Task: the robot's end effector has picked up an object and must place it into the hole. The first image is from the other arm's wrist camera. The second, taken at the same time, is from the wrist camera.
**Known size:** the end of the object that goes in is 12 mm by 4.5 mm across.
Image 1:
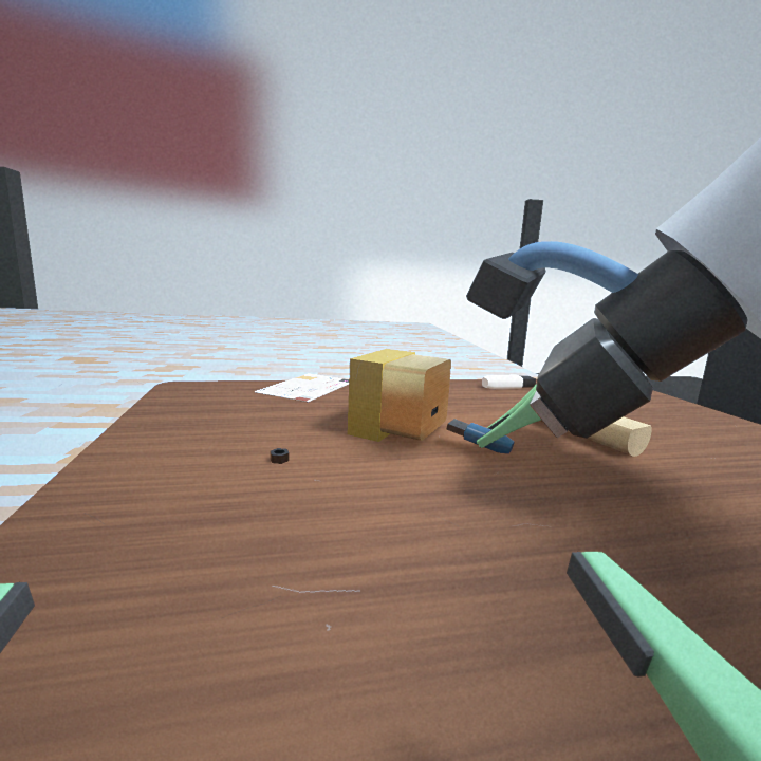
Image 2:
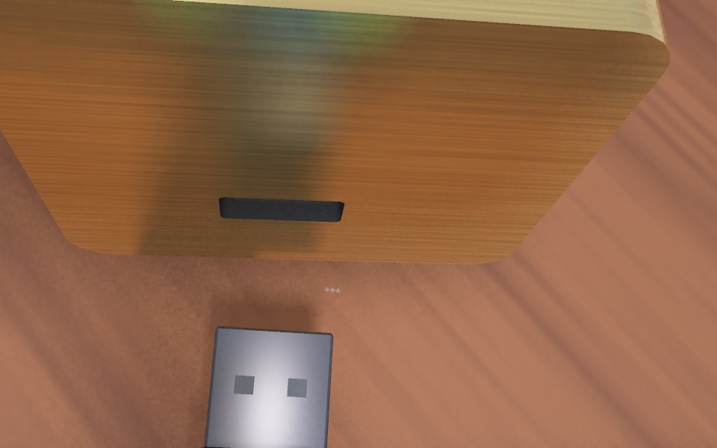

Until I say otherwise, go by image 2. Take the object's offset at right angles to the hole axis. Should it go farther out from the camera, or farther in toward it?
Farther in toward the camera, 6.4 mm.

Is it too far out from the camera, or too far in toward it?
Too far out from the camera, 6.4 mm.

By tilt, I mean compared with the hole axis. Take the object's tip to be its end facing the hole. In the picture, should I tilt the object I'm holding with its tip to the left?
Yes

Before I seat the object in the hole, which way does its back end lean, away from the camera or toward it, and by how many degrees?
Away from the camera, by 9 degrees.
